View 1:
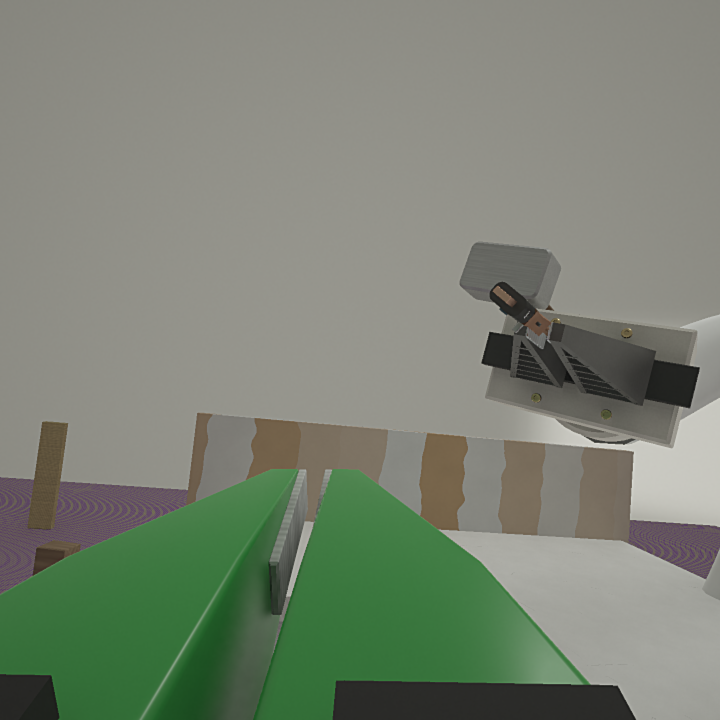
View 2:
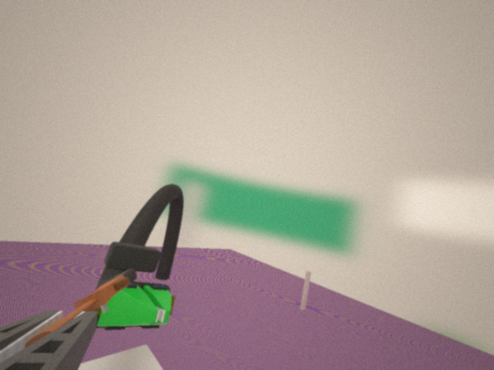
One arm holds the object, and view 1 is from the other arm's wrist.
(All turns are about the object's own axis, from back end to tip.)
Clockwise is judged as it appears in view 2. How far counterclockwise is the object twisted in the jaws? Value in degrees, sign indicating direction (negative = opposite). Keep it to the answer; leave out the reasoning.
30
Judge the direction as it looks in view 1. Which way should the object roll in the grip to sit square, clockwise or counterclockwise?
Counterclockwise
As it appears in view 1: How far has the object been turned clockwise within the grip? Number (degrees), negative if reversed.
30
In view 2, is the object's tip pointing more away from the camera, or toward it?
Away
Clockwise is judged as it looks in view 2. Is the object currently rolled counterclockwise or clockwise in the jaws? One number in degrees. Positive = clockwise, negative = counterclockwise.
-30
